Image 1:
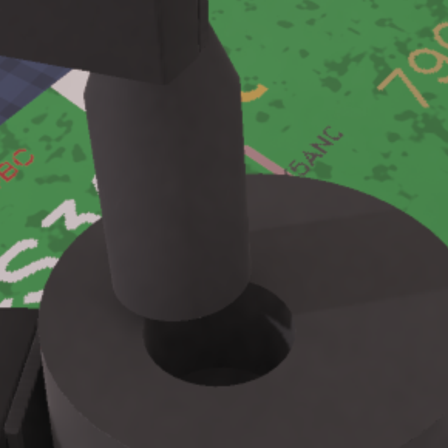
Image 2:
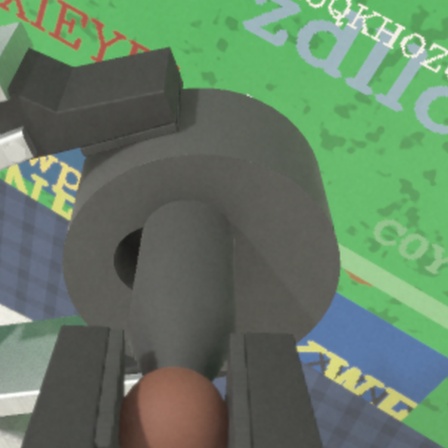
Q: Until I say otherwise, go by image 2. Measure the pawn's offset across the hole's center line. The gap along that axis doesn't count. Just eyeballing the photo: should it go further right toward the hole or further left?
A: It should go further left.
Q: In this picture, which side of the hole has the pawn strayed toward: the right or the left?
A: It has strayed toward the right.
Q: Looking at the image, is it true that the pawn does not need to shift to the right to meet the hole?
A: Yes
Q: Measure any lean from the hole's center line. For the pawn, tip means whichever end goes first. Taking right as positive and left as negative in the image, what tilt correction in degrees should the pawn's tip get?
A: -2°
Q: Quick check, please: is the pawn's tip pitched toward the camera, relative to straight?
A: No
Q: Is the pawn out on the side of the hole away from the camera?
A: No
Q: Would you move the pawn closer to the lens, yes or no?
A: No
